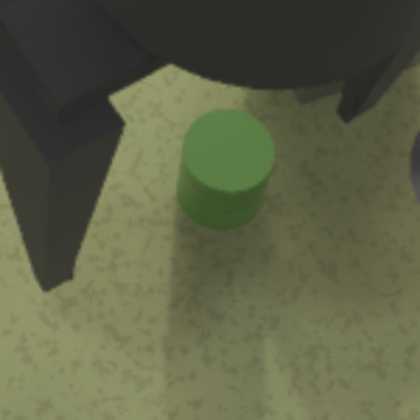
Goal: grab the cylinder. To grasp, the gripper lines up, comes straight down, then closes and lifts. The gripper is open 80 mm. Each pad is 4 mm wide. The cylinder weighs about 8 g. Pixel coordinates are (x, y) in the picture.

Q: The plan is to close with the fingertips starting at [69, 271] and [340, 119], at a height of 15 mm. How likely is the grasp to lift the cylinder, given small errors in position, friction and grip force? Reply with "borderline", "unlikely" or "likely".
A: borderline
